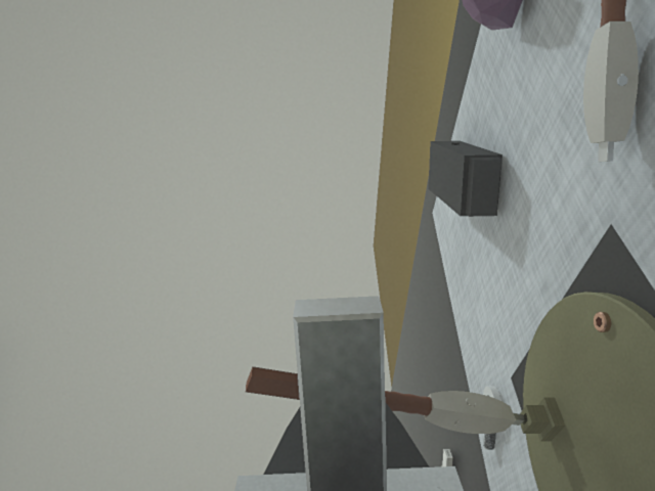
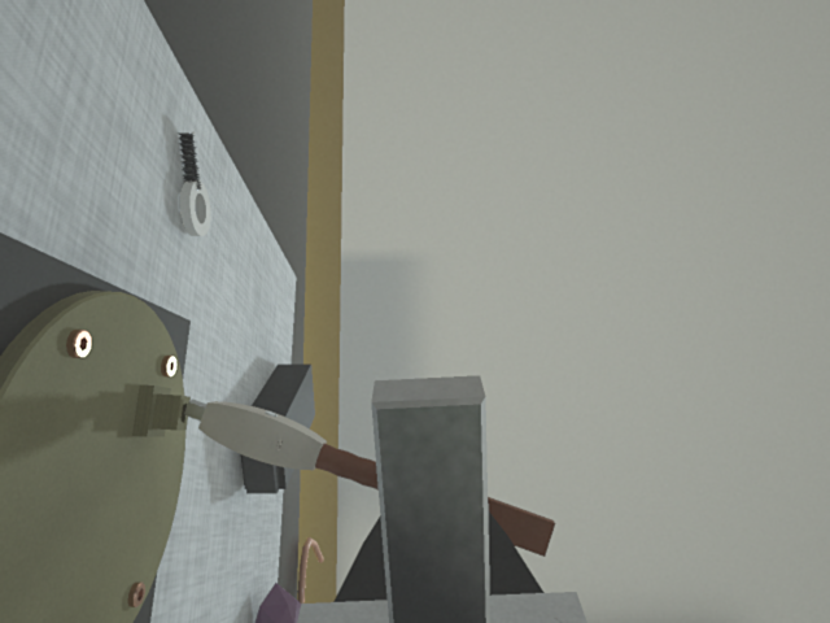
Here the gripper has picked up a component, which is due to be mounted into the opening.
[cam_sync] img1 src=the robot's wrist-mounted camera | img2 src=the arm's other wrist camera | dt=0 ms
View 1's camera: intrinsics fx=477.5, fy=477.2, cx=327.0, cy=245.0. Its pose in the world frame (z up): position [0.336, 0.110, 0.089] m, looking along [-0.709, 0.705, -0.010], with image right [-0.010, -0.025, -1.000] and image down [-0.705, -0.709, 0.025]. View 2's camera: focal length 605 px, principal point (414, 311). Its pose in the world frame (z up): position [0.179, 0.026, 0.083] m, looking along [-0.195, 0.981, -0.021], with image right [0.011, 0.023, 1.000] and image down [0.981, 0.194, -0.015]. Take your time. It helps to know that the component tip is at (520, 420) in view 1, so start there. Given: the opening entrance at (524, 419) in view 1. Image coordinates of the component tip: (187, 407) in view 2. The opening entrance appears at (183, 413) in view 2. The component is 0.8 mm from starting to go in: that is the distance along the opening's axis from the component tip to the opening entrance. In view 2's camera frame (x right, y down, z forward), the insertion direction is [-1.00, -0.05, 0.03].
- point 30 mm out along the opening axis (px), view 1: (440, 419)
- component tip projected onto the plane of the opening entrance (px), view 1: (522, 420)
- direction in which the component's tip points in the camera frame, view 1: [0.94, 0.22, 0.25]
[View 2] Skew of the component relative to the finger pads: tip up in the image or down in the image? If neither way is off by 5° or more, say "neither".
up
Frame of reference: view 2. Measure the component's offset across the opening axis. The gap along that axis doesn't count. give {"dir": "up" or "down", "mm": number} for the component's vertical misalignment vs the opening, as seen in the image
{"dir": "up", "mm": 1.4}
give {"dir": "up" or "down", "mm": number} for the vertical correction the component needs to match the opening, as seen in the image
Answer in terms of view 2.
{"dir": "down", "mm": 1.4}
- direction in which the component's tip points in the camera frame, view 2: [-0.94, -0.32, 0.08]
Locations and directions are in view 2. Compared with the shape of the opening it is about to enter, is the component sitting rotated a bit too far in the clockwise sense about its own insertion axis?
No
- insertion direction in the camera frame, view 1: [1.00, 0.03, 0.06]
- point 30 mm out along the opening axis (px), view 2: (298, 420)
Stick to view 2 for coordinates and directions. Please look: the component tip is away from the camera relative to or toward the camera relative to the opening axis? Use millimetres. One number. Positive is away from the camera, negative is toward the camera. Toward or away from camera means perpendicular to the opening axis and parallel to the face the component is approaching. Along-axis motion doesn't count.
0.3
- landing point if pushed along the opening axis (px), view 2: (185, 407)
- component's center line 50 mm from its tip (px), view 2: (368, 472)
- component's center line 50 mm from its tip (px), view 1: (391, 401)
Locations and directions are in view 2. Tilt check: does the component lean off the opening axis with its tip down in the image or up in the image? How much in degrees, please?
up, 16°
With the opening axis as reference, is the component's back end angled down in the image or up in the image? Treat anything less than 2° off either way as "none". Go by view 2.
down
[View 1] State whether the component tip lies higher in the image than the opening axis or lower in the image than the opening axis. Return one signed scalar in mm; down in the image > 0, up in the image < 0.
0.3
